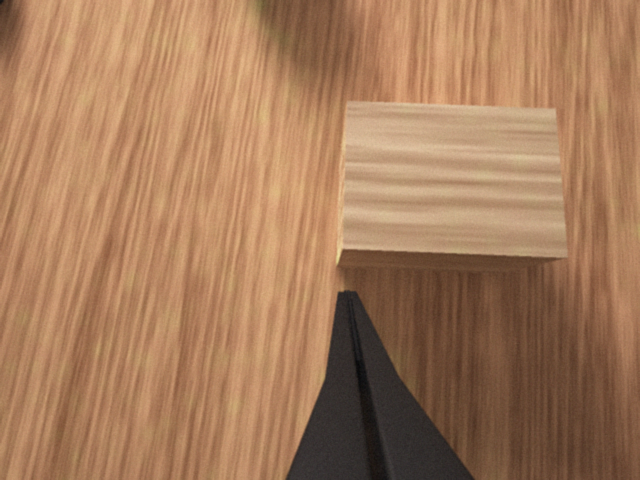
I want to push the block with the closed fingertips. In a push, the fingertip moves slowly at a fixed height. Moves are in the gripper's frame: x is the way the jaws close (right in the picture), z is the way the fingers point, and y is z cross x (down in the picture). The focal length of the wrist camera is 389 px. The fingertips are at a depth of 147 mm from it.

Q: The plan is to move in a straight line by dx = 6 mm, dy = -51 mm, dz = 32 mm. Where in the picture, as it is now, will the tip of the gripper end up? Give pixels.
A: [358, 155]

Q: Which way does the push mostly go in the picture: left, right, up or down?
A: up

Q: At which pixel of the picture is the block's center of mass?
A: [432, 197]

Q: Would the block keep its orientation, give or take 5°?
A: No

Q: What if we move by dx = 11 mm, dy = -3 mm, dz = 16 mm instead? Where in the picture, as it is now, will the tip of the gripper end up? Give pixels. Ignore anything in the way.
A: [371, 279]
